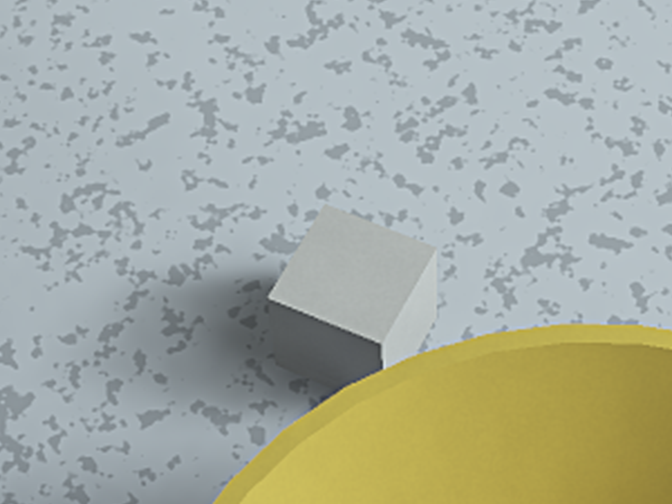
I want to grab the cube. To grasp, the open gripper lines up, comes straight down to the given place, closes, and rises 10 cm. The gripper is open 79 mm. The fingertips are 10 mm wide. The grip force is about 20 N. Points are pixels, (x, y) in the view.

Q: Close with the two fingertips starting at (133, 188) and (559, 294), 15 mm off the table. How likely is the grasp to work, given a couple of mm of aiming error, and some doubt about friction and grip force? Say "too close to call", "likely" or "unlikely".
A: likely
